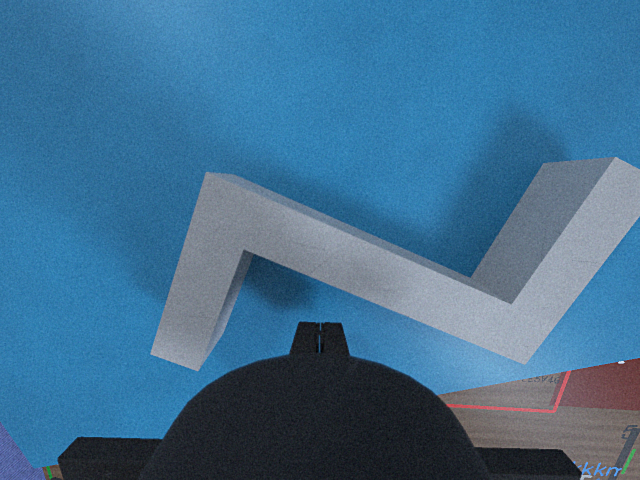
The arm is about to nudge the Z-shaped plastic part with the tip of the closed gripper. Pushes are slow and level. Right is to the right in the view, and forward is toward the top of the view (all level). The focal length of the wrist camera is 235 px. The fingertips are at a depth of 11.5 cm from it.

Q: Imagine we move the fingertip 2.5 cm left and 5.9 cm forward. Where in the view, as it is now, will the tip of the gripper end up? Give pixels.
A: (261, 214)

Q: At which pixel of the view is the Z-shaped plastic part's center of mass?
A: (373, 265)

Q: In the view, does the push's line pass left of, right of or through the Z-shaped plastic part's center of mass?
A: Left of it

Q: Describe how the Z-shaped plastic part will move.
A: It slides, and turns clockwise by about 15° (seen from above).
